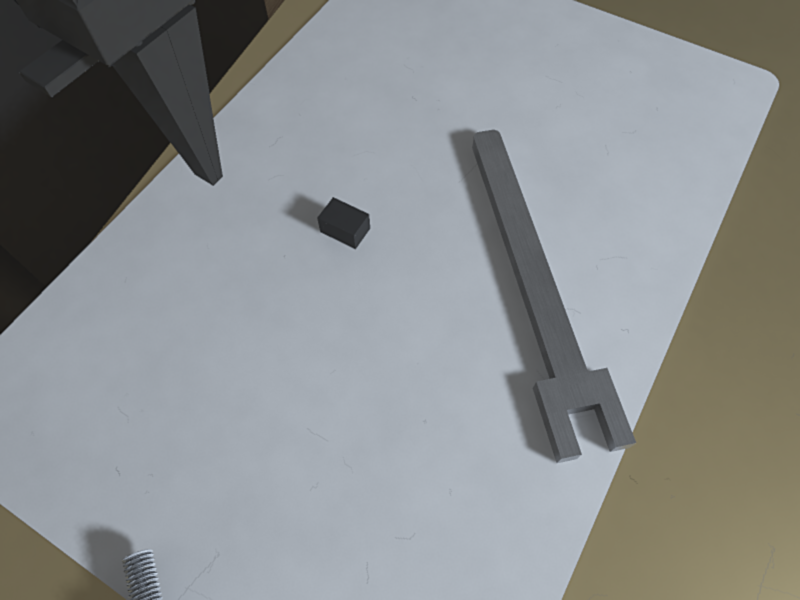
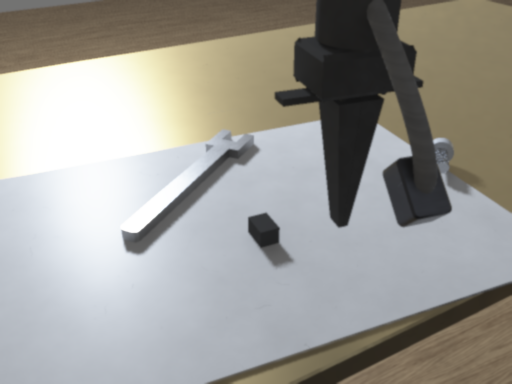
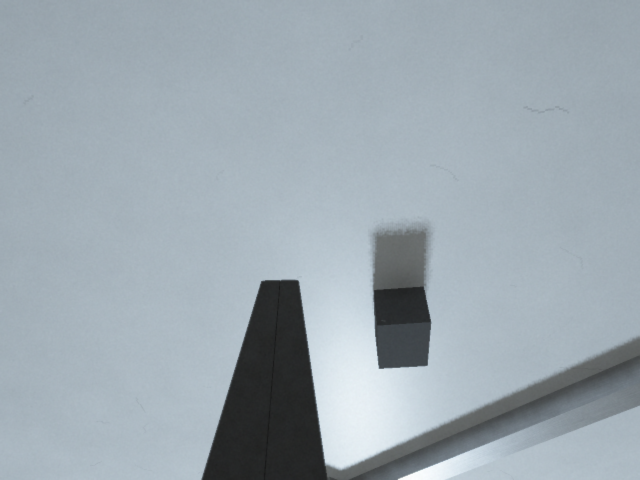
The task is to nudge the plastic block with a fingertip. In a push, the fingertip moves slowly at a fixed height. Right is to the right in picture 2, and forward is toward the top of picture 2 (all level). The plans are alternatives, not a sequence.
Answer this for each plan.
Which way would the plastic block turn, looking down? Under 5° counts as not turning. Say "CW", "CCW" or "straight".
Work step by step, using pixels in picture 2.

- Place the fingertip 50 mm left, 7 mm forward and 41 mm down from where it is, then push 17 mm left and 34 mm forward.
Center of mass: (263, 229)
Path: (280, 255) to (262, 234)
Looking along the push, its line passes 7 mm left of the center of mass.
Pushing on the left turns it clockwise.
Answer: CW

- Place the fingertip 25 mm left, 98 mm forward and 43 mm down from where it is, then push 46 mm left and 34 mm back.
Center of mass: (263, 229)
Path: (301, 205) to (258, 223)
Looking along the push, its line passes 11 mm right of the center of mass.
Pushing on the right turns it counterclockwise.
Answer: CCW

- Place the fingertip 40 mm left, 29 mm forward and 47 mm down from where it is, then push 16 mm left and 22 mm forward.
Center of mass: (263, 229)
Path: (290, 246) to (273, 233)
Looking along the push, its line passes 6 mm right of the center of mass.
Pushing on the right turns it counterclockwise.
Answer: CCW
